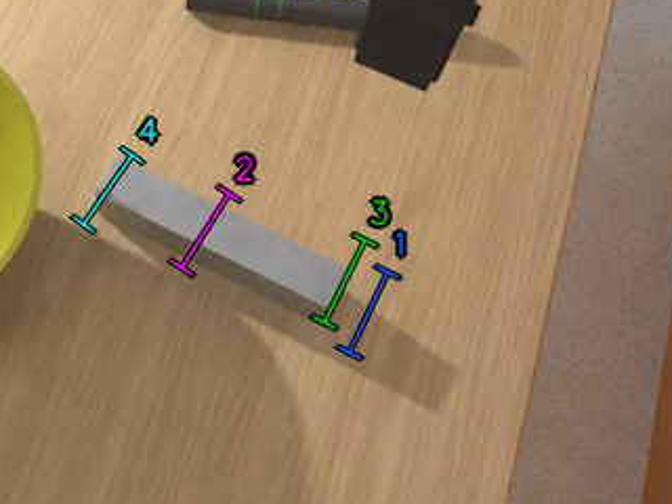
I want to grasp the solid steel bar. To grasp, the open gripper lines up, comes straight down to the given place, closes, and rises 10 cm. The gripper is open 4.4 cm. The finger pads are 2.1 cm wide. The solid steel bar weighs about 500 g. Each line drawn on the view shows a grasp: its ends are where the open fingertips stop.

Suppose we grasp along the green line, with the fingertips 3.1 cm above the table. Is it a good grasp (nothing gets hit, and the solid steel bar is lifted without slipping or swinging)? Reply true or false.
false
